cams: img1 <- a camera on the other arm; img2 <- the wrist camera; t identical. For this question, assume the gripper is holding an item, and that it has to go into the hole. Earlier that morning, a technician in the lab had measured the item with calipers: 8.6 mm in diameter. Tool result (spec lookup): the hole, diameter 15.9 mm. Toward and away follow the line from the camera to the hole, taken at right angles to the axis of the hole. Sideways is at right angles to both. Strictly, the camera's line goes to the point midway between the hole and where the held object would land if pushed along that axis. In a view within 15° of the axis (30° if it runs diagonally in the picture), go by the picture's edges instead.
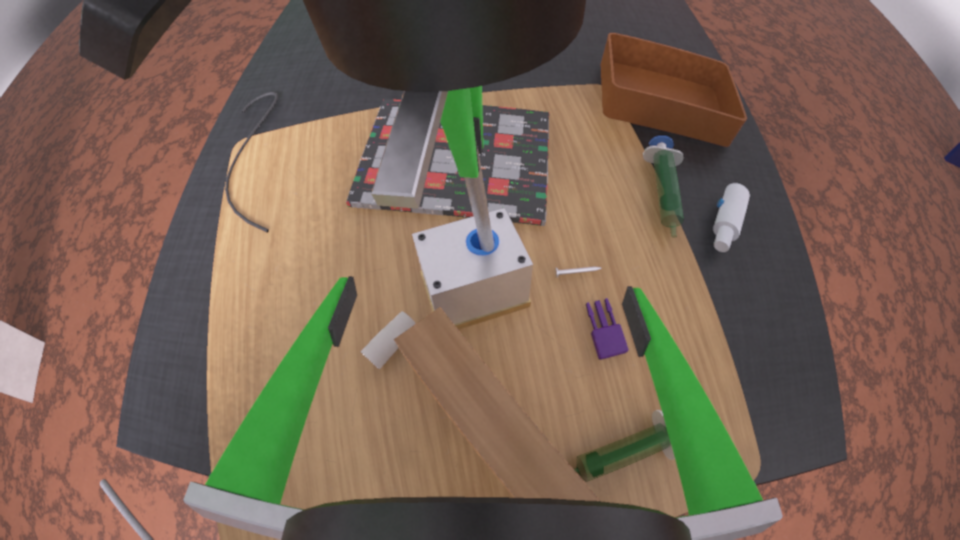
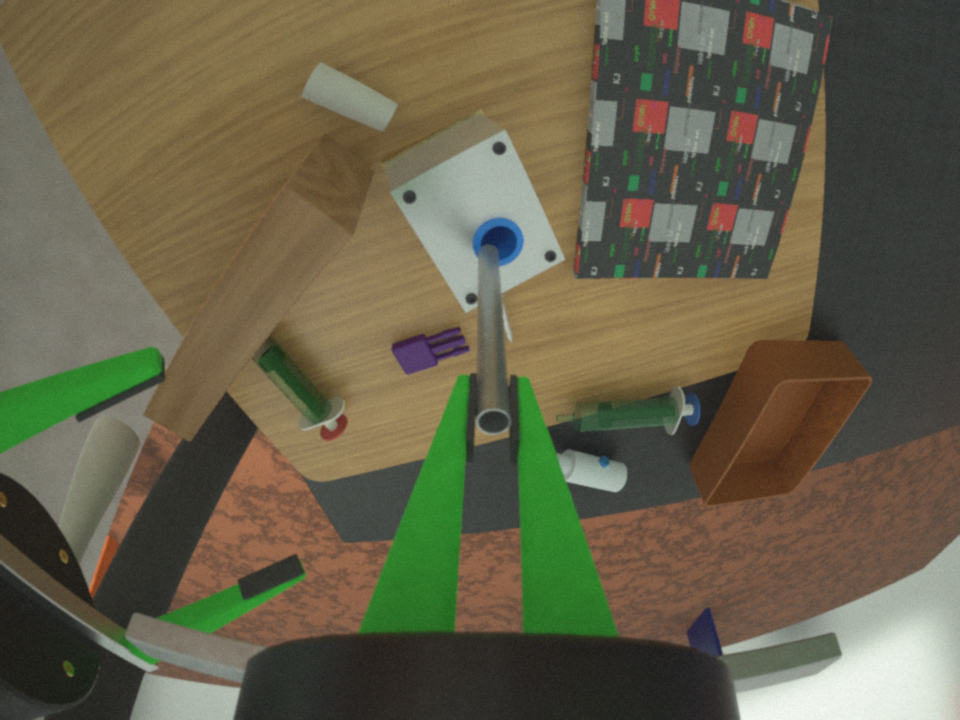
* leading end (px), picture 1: (487, 245)
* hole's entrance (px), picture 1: (482, 240)
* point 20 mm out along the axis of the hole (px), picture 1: (481, 219)
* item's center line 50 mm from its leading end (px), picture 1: (479, 204)
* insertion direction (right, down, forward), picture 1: [0.04, 0.57, 0.82]
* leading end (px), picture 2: (488, 254)
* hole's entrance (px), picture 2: (498, 243)
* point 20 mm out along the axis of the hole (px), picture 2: (511, 263)
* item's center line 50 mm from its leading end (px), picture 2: (490, 312)
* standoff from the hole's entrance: 1.0 mm
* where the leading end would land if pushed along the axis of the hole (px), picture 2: (487, 253)
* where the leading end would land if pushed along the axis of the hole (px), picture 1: (487, 246)
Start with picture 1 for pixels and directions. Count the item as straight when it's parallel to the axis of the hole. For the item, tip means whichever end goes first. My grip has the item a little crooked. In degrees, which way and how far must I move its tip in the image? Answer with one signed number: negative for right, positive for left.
4°
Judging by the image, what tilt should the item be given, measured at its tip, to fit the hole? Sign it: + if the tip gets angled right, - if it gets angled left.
-4°
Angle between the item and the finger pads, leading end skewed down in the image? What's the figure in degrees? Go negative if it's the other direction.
1
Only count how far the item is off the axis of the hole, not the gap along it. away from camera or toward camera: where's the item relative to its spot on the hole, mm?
toward camera, 5.4 mm
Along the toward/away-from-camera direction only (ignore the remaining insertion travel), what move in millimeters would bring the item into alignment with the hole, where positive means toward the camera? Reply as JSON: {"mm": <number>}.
{"mm": -5.4}
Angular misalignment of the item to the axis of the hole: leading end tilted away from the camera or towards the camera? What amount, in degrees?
away, 12°
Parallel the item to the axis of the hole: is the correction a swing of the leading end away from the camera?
no
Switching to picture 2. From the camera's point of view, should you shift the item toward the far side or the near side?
The near side
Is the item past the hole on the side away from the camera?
Yes
